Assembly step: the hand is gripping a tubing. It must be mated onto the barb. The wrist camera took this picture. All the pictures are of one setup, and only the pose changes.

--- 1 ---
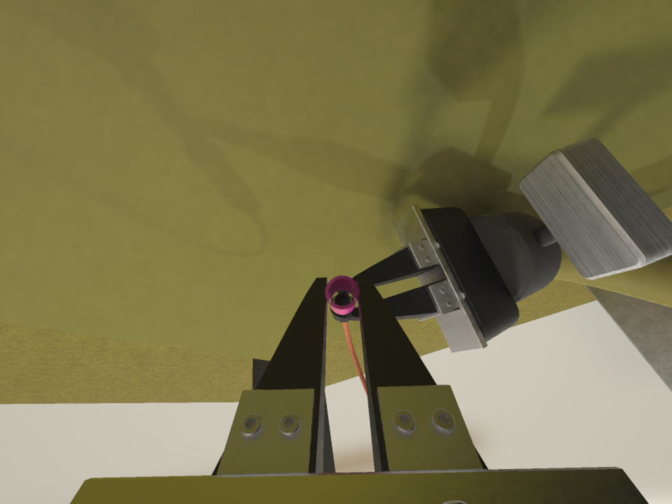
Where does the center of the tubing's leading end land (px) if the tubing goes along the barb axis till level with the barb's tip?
(342, 301)
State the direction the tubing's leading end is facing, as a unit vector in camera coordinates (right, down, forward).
[0.03, 0.29, 0.96]
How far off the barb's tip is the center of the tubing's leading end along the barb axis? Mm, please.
Hard to tell when looking along the axis: probably 0 to 7 mm. A look from the side would help.

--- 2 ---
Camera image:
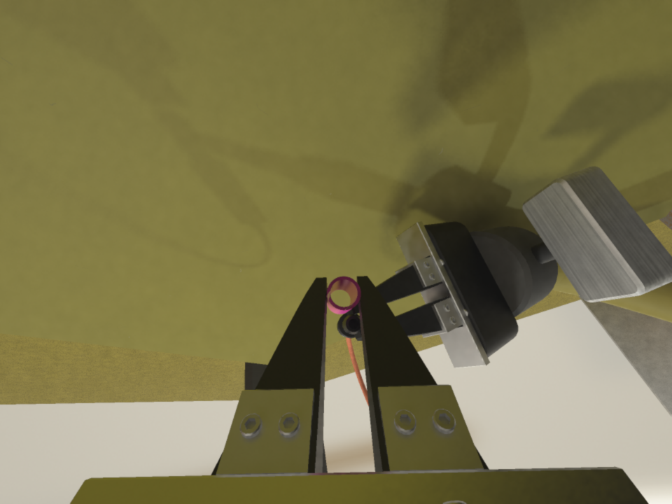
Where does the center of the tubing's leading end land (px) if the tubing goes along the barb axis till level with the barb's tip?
(339, 301)
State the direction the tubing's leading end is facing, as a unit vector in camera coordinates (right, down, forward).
[-0.04, 0.28, 0.96]
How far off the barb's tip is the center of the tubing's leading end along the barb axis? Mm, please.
Hard to tell when looking along the axis: probably 0 to 12 mm. A look from the side would help.

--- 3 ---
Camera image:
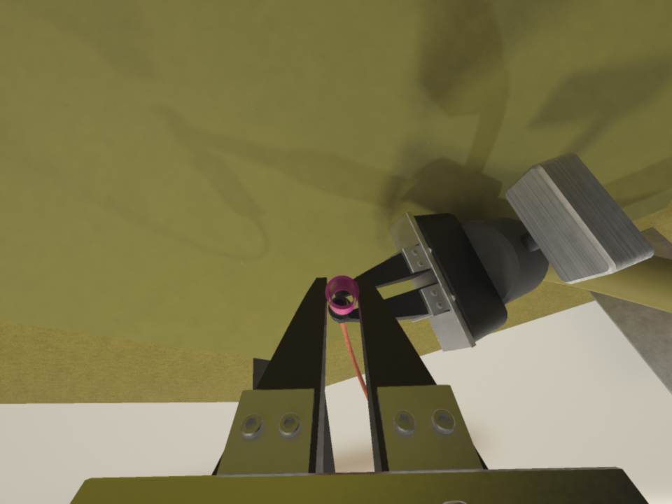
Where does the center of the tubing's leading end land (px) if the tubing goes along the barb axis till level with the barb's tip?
(342, 303)
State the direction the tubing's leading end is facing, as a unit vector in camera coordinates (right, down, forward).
[0.03, 0.29, 0.96]
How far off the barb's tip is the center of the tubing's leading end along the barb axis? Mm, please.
Hard to tell when looking along the axis: probably 4 to 18 mm. A look from the side would help.

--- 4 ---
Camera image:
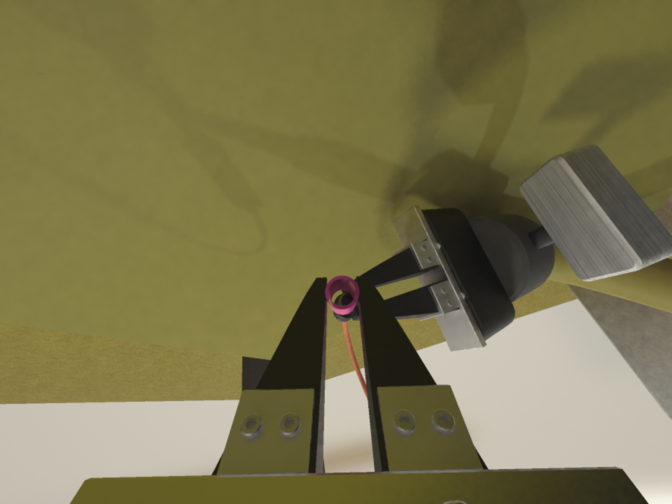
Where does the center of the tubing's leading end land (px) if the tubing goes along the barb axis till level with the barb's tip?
(342, 301)
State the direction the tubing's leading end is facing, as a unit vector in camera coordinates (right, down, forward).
[0.03, 0.29, 0.96]
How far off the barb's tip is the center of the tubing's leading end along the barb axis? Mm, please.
Hard to tell when looking along the axis: probably 0 to 7 mm. A look from the side would help.

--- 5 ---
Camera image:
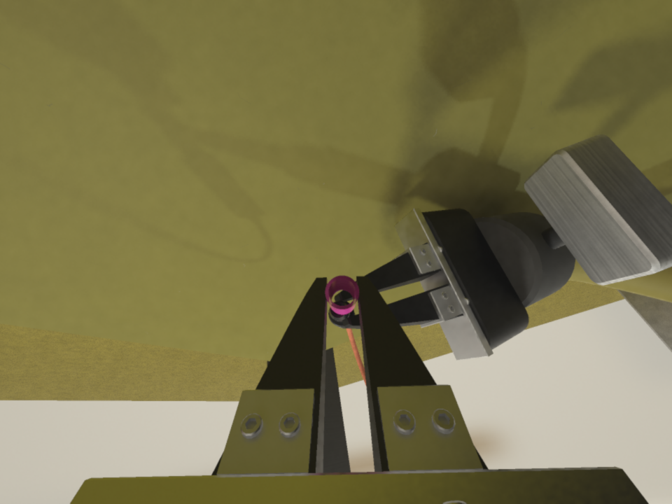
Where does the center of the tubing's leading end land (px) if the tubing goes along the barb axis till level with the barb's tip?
(342, 301)
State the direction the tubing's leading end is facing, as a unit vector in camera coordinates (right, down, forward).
[0.03, 0.29, 0.96]
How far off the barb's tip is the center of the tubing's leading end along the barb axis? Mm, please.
Hard to tell when looking along the axis: probably 0 to 7 mm. A look from the side would help.

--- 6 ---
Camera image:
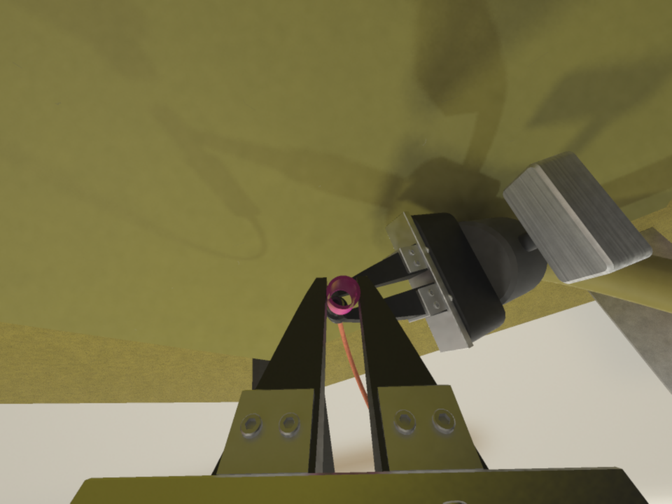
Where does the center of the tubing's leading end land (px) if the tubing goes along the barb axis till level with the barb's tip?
(340, 303)
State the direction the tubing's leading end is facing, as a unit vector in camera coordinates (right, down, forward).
[-0.02, 0.30, 0.96]
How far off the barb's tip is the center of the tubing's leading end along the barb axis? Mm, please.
Hard to tell when looking along the axis: probably 2 to 17 mm. A look from the side would help.

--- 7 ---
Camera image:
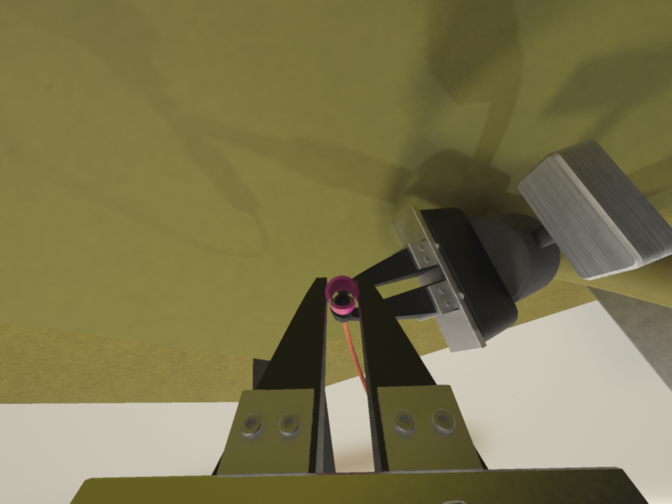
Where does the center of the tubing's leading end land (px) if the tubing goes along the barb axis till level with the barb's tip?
(342, 301)
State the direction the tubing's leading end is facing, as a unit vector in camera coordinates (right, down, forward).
[0.03, 0.29, 0.96]
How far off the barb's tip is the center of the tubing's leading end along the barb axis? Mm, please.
Hard to tell when looking along the axis: probably 0 to 9 mm. A look from the side would help.

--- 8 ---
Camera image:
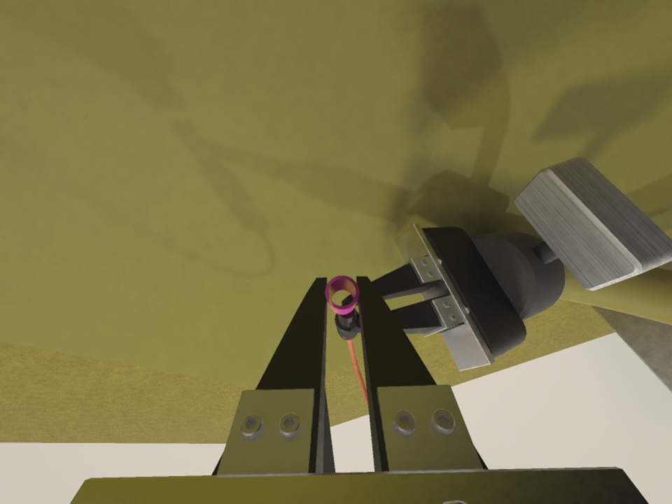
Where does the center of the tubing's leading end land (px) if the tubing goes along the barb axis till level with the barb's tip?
(342, 303)
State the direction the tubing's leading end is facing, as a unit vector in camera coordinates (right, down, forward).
[0.03, 0.29, 0.96]
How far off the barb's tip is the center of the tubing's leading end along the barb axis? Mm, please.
Hard to tell when looking along the axis: probably 0 to 12 mm. A look from the side would help.
